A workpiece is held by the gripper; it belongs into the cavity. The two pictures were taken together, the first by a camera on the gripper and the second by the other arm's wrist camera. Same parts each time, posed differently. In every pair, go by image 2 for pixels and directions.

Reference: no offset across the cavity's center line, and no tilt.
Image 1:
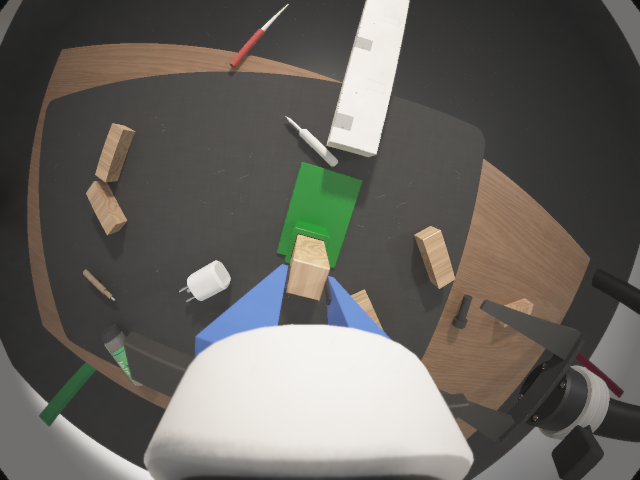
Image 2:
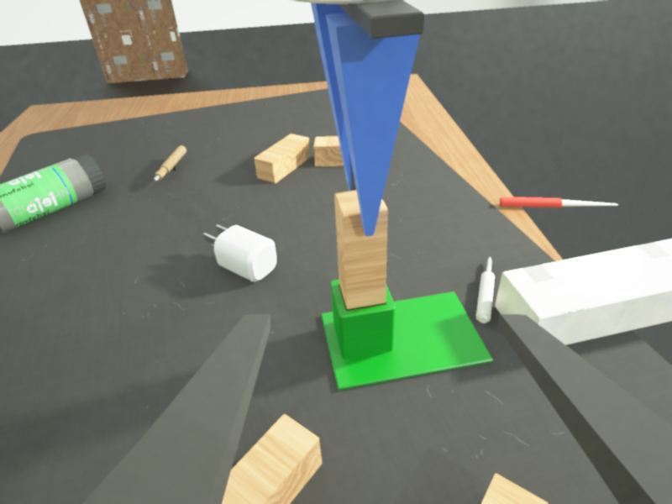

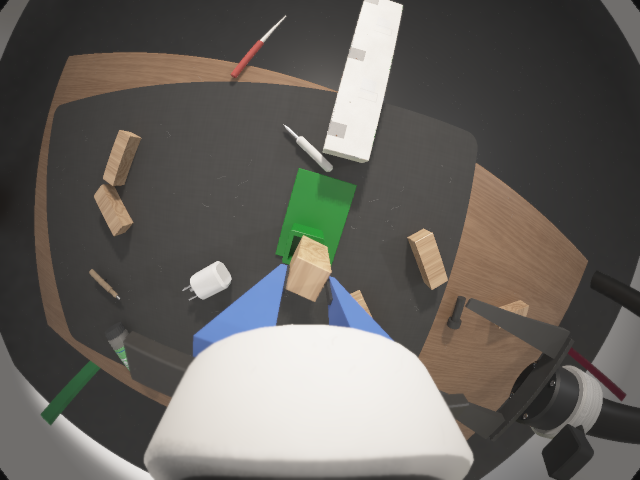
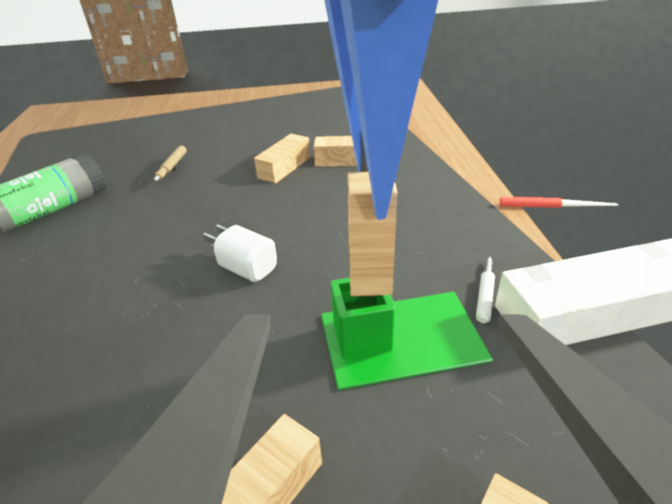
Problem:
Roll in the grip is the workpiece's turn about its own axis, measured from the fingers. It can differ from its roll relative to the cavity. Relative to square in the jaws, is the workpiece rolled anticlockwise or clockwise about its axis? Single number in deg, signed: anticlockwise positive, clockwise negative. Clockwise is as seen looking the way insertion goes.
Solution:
-10.2
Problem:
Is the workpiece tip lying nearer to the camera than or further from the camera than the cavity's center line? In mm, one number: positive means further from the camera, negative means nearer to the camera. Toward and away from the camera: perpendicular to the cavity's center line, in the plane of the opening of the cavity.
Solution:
-3.7
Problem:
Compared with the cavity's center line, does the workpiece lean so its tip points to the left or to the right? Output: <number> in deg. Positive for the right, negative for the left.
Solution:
-0.6
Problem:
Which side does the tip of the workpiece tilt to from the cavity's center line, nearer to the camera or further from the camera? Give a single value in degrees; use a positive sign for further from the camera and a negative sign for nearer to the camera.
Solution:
-1.6
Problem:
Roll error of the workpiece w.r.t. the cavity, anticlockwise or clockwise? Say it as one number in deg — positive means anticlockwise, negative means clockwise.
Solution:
-10.2

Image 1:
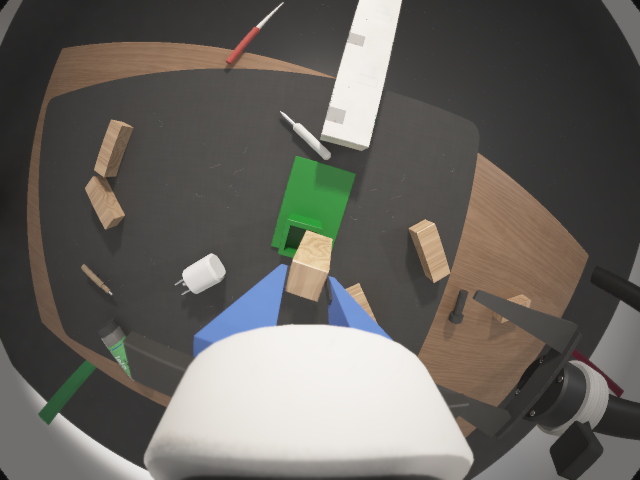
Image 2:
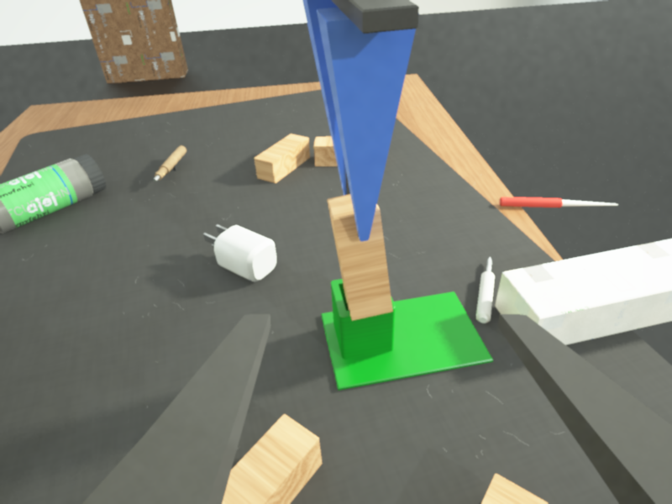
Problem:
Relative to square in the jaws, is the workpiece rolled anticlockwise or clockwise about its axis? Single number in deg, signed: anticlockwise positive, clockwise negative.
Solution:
-1.6
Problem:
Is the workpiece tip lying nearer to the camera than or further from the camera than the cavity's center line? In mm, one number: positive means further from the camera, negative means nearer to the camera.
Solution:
-12.4
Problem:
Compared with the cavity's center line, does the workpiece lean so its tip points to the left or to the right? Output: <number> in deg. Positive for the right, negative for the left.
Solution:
+6.8
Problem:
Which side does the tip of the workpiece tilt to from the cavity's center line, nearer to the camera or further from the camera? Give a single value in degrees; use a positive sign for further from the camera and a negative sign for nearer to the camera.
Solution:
-4.5
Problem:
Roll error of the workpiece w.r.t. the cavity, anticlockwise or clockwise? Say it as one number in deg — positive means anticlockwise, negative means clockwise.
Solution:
-1.9

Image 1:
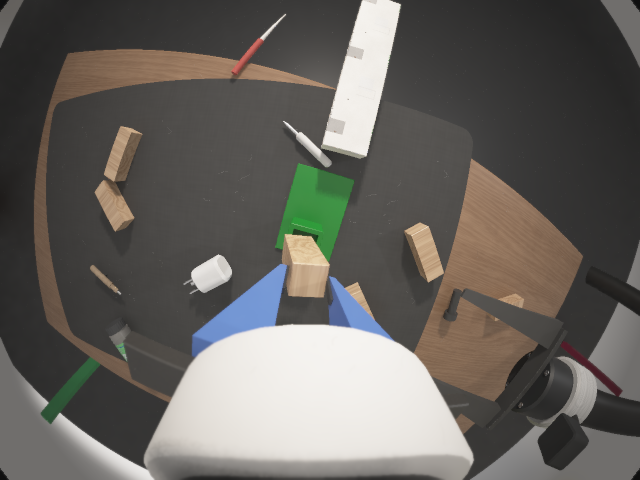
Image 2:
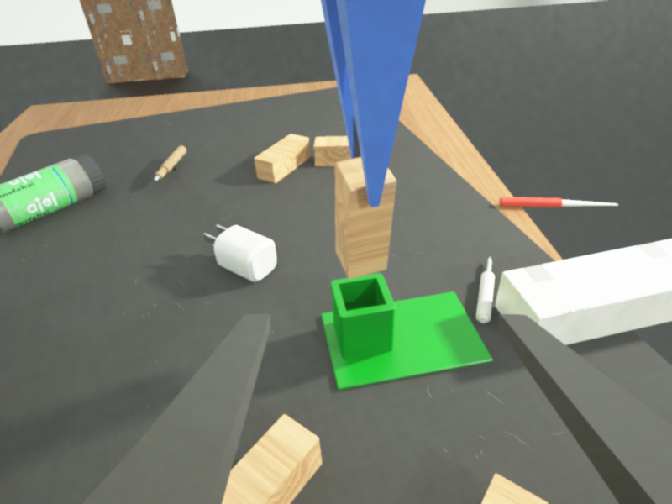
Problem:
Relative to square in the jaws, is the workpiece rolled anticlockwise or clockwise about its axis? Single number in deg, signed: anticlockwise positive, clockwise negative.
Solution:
+7.7
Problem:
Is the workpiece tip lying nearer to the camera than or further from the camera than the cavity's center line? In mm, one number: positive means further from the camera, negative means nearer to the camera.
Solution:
+5.3
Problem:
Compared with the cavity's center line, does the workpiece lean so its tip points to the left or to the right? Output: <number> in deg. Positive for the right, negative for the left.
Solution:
-2.6
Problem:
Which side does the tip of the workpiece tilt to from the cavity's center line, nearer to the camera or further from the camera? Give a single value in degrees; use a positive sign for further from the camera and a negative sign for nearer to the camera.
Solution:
+9.3
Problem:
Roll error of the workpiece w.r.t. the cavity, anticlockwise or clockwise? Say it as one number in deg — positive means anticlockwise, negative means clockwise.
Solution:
+7.6

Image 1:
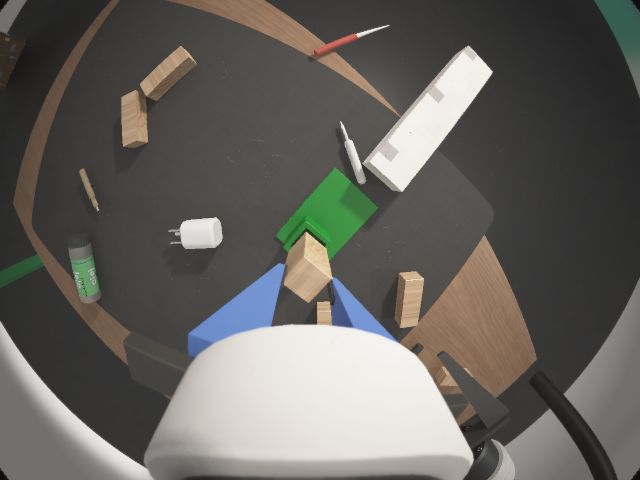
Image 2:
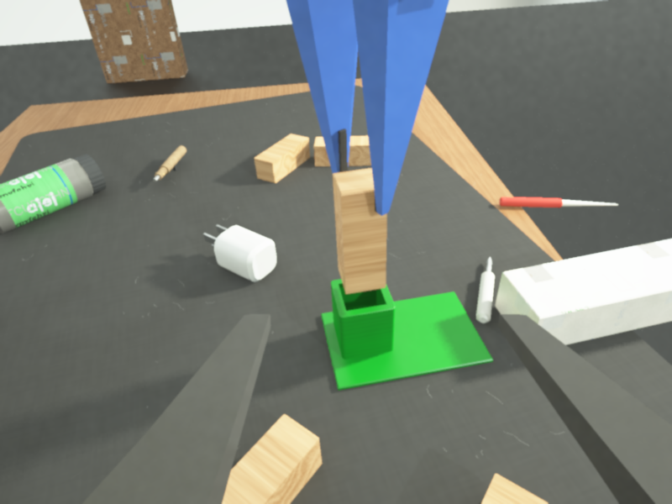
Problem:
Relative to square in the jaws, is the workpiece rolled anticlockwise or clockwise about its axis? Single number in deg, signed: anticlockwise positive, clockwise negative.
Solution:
-25.0
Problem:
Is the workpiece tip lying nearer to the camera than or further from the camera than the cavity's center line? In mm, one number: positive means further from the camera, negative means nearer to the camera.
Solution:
0.0
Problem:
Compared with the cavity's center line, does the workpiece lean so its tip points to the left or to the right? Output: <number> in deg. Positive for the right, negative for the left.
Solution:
+0.3
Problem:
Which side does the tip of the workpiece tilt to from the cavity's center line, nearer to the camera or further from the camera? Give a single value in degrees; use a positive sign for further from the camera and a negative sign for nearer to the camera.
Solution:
-0.1
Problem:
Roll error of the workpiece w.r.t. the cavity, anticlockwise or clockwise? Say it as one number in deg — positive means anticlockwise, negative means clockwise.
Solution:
-0.1

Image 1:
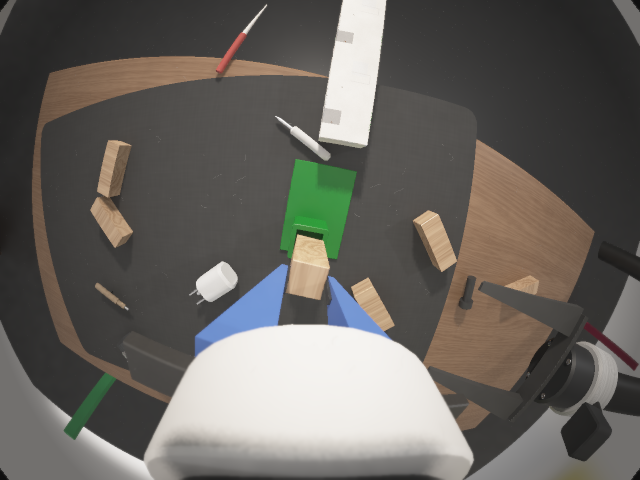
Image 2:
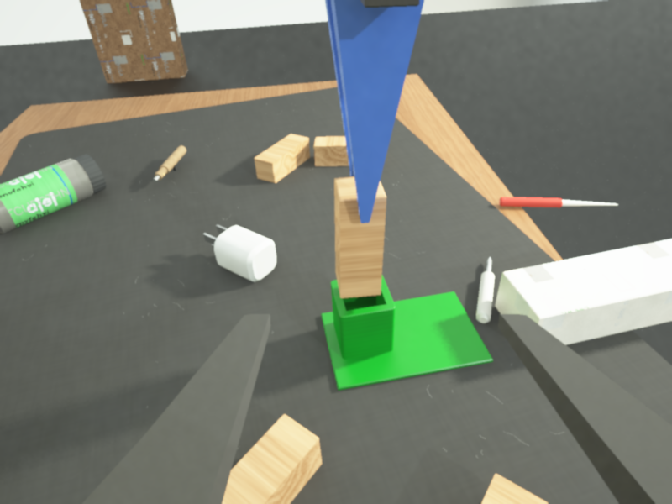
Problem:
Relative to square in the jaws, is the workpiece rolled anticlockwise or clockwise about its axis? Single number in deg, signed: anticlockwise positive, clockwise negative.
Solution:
+1.6
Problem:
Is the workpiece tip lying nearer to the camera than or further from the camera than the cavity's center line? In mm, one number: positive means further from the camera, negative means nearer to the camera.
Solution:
-0.5
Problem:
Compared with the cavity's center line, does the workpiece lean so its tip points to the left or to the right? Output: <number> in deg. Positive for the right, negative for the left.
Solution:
-2.0
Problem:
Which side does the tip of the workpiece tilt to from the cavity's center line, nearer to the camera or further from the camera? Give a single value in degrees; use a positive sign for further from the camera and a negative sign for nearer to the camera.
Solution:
-0.5
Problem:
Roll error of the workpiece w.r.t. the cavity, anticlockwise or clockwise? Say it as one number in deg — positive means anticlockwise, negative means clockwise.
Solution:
-3.6
